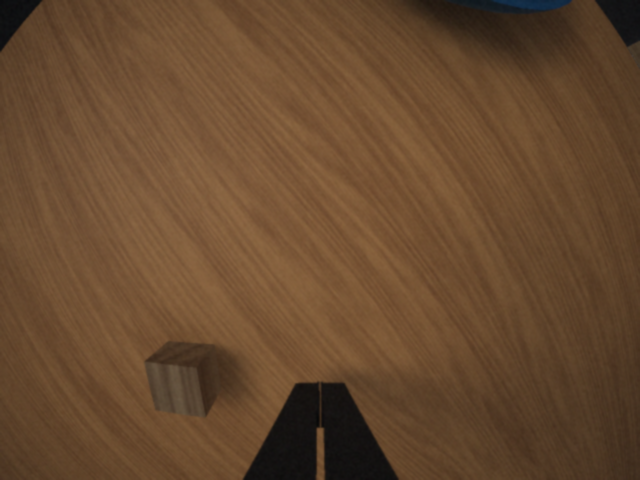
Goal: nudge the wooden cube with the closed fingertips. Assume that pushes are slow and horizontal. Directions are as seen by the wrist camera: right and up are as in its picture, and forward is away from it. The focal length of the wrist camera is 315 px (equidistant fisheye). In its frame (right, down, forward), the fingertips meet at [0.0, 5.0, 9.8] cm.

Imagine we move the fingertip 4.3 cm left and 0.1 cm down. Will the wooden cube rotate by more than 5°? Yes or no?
No
